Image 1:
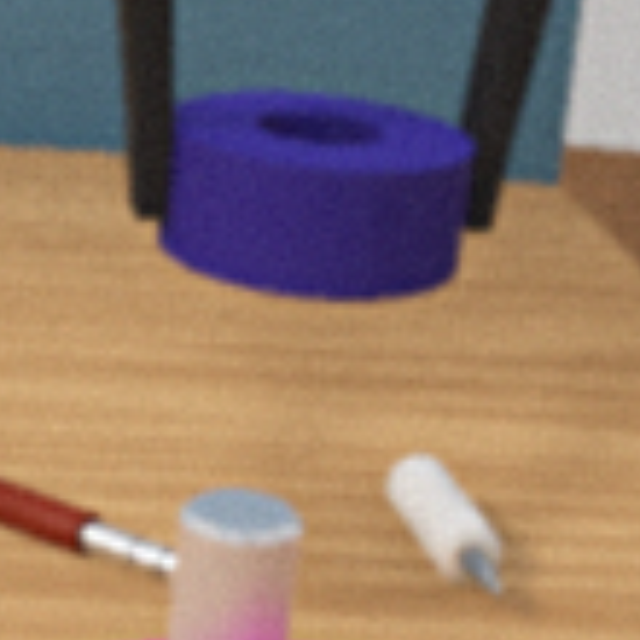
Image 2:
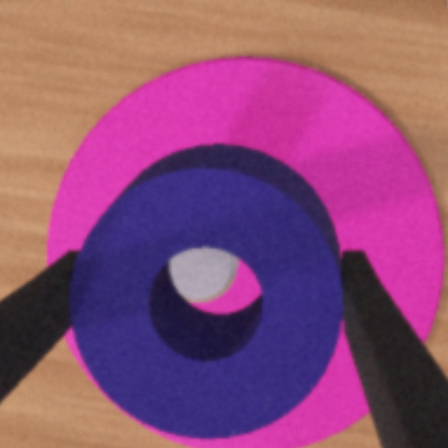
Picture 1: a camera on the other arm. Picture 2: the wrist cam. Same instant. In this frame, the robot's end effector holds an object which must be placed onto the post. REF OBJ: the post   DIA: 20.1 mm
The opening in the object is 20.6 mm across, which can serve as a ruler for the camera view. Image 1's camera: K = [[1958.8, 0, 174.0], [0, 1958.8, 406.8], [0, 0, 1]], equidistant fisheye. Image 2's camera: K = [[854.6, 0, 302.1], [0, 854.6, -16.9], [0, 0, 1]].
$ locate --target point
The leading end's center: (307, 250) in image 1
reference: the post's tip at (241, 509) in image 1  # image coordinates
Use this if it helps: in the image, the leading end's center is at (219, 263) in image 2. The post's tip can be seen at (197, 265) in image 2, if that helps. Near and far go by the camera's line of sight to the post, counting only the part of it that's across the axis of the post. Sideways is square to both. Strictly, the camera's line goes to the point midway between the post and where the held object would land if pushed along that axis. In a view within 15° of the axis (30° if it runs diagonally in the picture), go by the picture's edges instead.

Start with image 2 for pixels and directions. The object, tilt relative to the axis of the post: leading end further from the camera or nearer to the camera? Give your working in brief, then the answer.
If it were straight, the object would be seen about 19° from end-on
It's seen about 21° from end-on
Its tail end leans 21 - 19 = 2° further from the camera, so its leading end points nearer to the camera
Answer: nearer
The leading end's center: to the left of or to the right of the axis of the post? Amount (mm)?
4.6 mm right
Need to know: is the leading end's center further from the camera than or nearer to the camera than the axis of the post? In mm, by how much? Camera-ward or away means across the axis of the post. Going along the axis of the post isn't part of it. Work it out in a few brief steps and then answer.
Image 2: leading end at (219, 263), post at (197, 265)
Image 1: leading end at (307, 250), post at (241, 509)
Let g be the gap along the axis, d the offset away from image 2's camera, and s the offset to the right in image 2
s ≈ 4.6 mm
In image 2 it looks -2.0 mm out along the axis: 0.34 g + 0.94 d - 0.03 s = -2.0
In image 1 it looks 42.8 mm out along the axis: 0.92 g - 0.39 d - 0.04 s = 42.8
Solving: g = 39.8 mm, d = -16.4 mm
Answer: 16.4 mm nearer
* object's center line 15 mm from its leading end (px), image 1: (317, 162)
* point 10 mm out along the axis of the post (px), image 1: (247, 452)
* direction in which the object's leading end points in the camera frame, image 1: [-0.08, 0.92, 0.38]
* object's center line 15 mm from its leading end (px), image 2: (209, 292)
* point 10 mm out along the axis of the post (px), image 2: (191, 278)
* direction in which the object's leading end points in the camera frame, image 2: [0.03, -0.03, 1.00]
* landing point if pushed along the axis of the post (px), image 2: (238, 211)
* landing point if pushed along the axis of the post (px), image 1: (283, 477)
